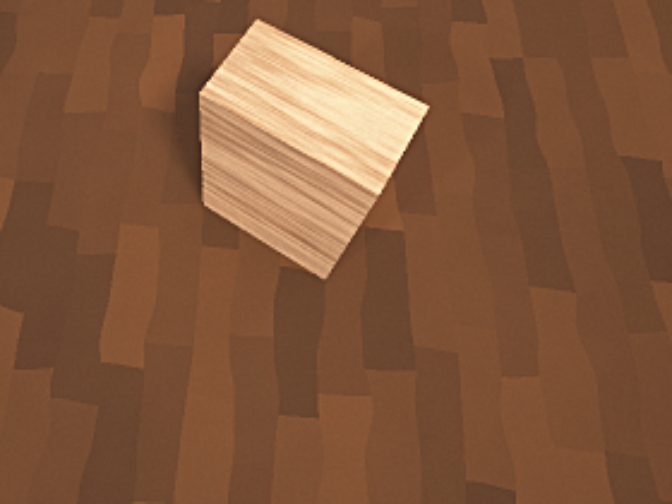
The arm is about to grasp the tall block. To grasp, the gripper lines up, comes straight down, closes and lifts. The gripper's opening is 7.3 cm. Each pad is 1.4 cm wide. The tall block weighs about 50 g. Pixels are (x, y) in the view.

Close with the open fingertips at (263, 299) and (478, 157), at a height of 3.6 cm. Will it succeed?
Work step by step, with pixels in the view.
Way in: clear.
The fingers overlap it by 3.5 cm from their tips.
They only catch its edge, so the first finger pushes it aside.
Answer: No.
